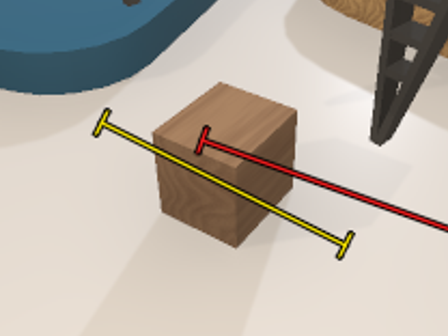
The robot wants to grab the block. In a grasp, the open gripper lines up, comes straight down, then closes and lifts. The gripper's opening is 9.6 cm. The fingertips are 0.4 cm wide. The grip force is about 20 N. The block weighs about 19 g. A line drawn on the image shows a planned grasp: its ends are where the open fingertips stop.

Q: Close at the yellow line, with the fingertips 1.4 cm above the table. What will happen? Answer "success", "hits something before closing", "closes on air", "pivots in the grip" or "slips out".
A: success
